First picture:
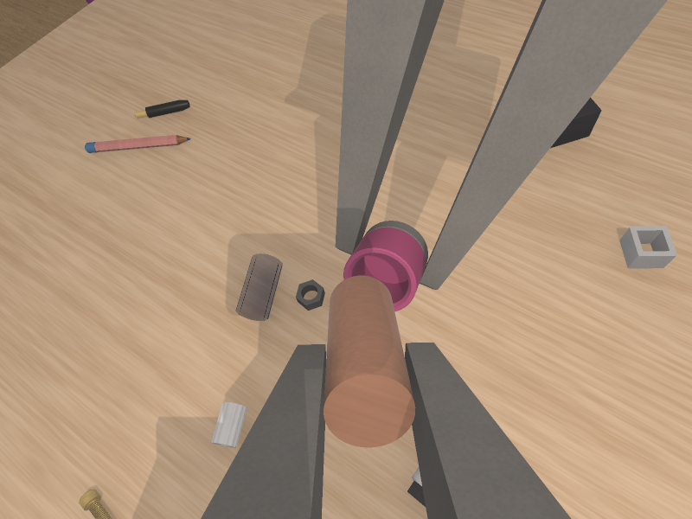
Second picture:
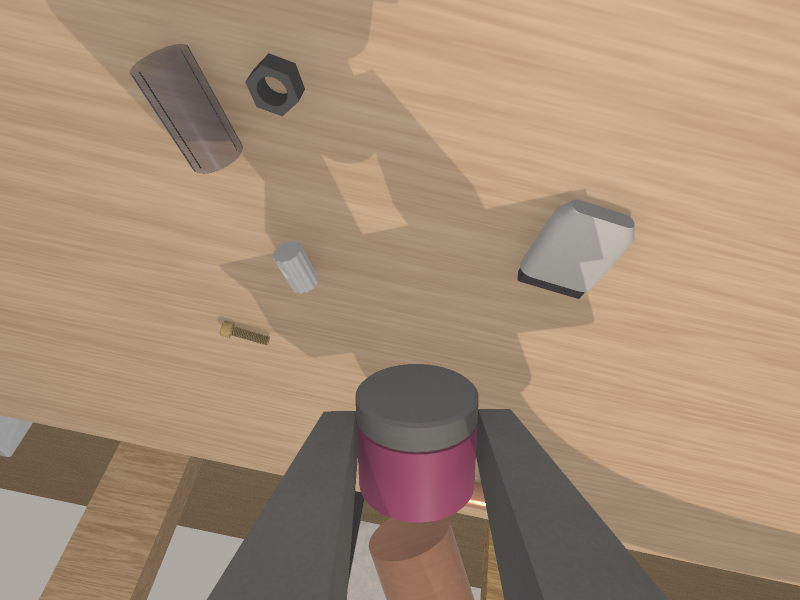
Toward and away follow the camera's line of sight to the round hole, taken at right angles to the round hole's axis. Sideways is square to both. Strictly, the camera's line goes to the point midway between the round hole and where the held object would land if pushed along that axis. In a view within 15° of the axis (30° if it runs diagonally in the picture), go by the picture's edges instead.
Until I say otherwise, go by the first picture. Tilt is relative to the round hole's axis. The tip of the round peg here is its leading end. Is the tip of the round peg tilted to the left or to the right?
The tip is tilted to the left.
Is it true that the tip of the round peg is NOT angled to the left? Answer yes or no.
no
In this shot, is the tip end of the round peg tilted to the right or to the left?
It's tilted to the left.
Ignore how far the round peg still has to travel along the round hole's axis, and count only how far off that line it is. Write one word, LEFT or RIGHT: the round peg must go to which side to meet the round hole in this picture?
RIGHT
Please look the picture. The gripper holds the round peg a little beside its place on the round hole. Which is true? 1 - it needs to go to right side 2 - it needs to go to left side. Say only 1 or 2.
1
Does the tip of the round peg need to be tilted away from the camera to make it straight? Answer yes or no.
no
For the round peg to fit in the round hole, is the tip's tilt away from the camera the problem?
Yes
